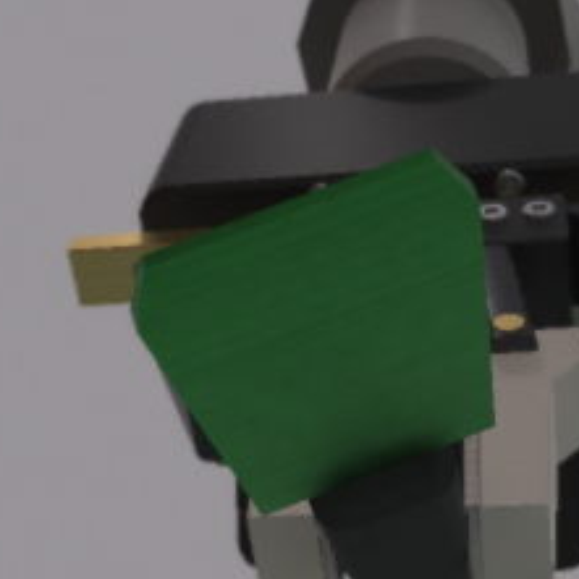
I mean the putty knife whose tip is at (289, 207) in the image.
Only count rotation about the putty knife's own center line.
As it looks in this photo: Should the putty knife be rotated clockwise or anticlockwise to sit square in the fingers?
Clockwise
